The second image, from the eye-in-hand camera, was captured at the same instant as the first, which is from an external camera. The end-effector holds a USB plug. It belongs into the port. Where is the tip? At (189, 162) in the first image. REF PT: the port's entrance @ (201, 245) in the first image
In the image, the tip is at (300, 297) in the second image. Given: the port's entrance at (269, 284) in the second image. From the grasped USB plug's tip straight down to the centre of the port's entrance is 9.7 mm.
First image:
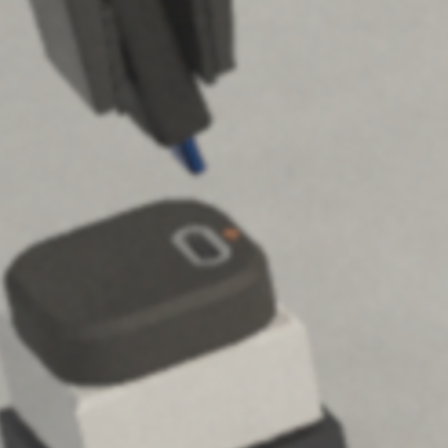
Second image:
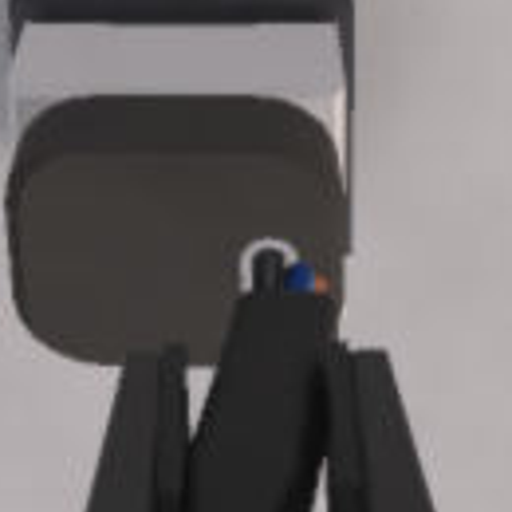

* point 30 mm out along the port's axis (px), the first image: (160, 51)
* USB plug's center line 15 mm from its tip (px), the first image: (152, 73)
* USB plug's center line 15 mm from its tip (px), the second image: (274, 399)
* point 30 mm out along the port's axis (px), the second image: (276, 487)
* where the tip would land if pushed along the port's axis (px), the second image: (296, 240)
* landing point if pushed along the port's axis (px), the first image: (202, 224)
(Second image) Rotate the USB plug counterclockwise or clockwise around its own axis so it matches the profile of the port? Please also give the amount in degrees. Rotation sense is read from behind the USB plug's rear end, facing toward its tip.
0°
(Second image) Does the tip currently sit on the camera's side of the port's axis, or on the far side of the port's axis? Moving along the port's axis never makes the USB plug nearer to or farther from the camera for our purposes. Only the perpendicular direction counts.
camera's side
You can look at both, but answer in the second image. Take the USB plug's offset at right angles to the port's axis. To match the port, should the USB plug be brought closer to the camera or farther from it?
Farther
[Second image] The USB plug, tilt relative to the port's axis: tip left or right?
right
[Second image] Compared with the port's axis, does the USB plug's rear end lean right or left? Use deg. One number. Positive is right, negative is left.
-10
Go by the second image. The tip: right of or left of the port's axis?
right
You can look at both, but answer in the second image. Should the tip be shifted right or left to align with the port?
left
